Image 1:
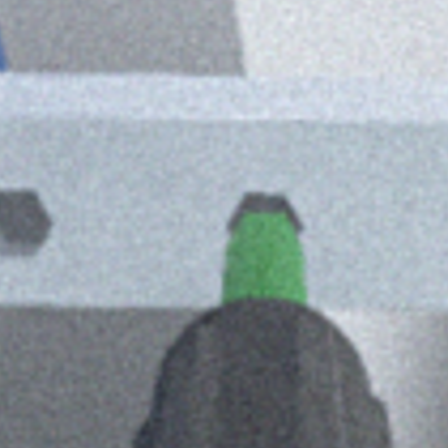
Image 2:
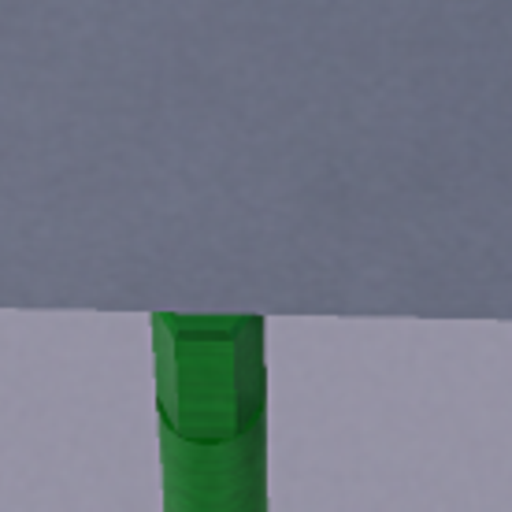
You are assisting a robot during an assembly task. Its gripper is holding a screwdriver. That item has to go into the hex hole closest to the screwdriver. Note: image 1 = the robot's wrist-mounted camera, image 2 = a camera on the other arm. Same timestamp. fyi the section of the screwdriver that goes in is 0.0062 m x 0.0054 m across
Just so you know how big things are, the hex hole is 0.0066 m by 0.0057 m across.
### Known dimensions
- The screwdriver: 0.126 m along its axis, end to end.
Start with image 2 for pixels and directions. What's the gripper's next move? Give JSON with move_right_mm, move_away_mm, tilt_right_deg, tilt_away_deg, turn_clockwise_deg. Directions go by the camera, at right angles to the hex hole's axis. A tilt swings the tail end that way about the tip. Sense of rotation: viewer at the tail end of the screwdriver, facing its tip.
{"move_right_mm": 0.0, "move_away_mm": 0.0, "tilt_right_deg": 0, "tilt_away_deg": 0, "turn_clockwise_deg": 0}
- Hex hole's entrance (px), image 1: x=264, y=227
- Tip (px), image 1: x=264, y=246
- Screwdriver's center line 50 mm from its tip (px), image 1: x=262, y=401
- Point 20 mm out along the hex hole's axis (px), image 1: x=263, y=276
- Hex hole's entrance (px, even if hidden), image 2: x=202, y=196
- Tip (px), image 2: x=206, y=292
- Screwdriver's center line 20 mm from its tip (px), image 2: x=215, y=486
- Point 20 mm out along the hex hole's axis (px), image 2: x=211, y=409
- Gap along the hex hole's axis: 8.5 mm
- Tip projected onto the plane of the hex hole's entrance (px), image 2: x=202, y=196
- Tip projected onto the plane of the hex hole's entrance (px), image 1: x=264, y=227
